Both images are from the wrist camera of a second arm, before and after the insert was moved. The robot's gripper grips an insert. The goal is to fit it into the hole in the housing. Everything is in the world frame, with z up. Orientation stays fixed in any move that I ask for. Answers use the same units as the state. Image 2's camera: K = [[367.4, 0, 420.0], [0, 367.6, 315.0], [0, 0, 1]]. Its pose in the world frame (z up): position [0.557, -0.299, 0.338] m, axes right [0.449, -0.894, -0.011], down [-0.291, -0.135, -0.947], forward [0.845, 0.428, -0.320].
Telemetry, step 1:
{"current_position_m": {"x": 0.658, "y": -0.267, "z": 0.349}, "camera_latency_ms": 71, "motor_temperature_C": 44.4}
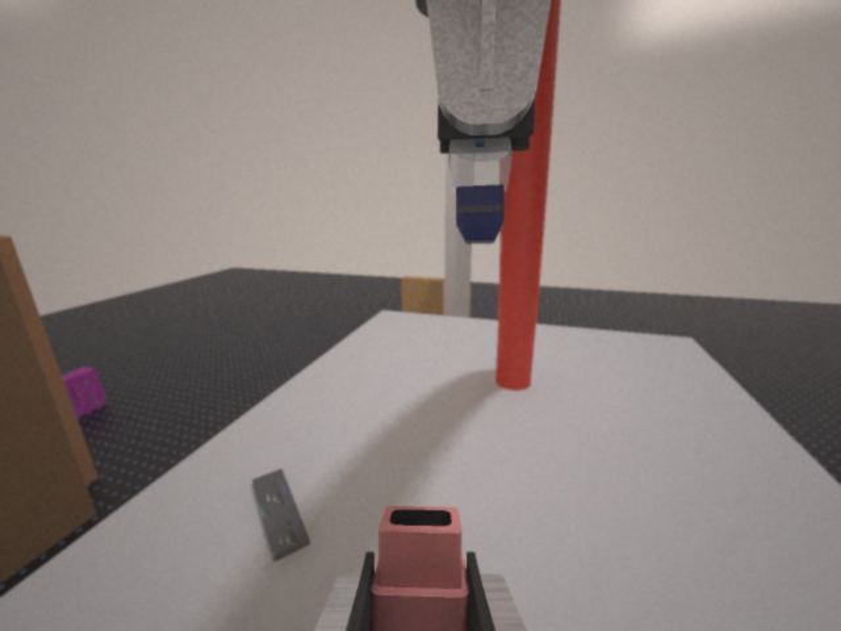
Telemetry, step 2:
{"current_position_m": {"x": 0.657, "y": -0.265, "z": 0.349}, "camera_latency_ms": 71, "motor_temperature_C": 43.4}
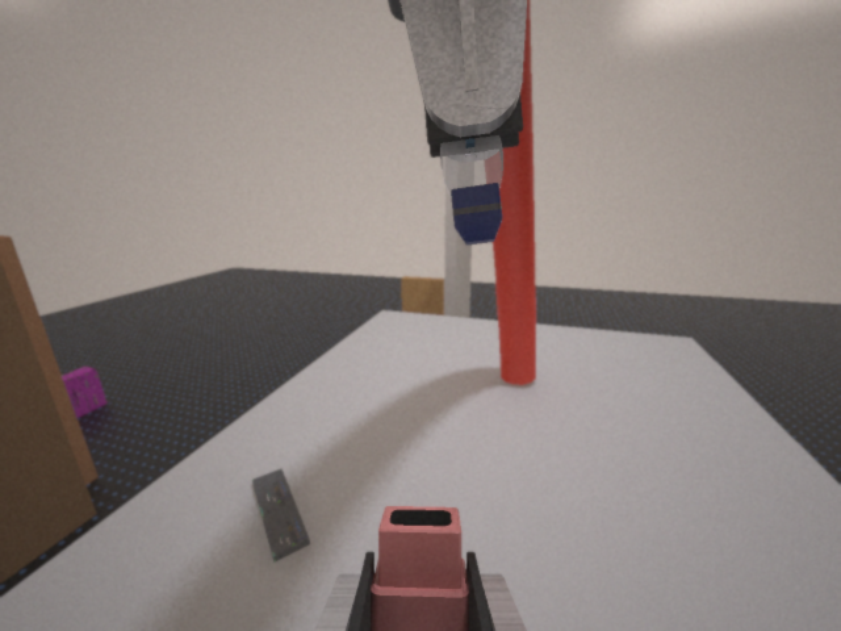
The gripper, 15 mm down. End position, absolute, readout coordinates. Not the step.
{"x": 0.657, "y": -0.265, "z": 0.334}
